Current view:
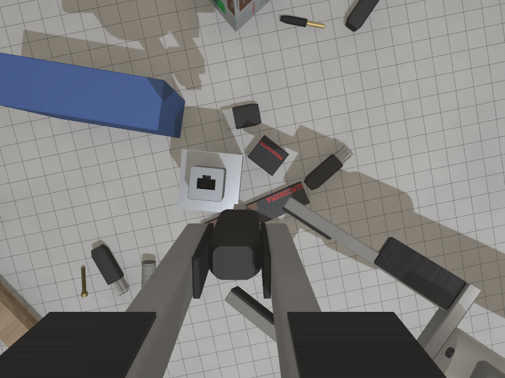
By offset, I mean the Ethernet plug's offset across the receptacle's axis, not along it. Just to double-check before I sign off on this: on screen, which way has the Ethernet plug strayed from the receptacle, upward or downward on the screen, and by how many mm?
Downward, 8.9 mm
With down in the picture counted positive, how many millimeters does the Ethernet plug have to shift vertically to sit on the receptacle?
-8.9 mm
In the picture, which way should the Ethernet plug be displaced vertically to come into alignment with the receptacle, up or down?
Up
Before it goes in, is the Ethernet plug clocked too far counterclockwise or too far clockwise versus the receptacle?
counterclockwise
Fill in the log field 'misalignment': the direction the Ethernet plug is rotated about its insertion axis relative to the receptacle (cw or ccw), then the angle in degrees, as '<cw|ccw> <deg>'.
ccw 6
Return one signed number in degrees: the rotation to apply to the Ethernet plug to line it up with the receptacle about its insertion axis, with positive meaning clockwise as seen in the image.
6
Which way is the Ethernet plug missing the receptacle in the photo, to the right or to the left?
It's missing it to the right.
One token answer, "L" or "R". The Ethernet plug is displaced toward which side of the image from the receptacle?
R
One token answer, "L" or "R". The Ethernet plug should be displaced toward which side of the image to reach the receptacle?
L
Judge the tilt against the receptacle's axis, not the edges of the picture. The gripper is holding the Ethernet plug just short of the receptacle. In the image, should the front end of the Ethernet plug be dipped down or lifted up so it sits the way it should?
down
